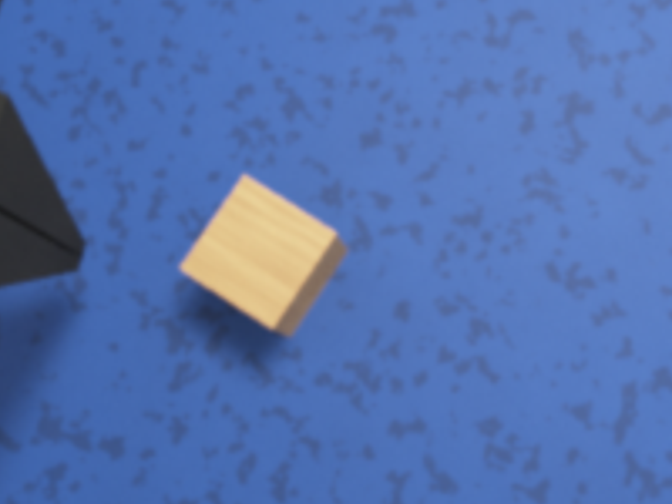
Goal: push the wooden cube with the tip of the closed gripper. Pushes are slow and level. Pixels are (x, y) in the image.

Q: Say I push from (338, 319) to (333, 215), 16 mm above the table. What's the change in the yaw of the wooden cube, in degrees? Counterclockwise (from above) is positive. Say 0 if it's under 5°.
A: 29
